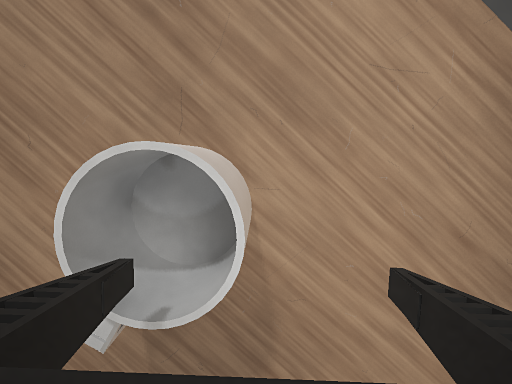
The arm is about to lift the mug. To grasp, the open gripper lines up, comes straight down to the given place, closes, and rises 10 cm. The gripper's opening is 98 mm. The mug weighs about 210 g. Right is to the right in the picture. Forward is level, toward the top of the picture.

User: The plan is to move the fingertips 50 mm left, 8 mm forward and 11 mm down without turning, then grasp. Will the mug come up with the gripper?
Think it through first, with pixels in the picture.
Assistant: Open fingertips: (25, 243) and (258, 251)
Their height above the table: 83 mm
Way in: clear.
Between the pads: nothing. They close 4 mm short of it.
Answer: No.

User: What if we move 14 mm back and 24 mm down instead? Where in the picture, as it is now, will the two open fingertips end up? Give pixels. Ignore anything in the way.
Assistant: (155, 283) and (367, 290)

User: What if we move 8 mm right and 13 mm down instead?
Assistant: (165, 262) and (397, 270)

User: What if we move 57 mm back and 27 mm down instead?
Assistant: (160, 365) and (362, 373)

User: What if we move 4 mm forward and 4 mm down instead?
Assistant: (137, 258) and (385, 267)

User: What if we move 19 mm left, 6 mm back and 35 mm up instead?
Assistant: (21, 336) and (365, 350)

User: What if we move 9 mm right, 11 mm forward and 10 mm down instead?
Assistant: (163, 239) and (403, 247)
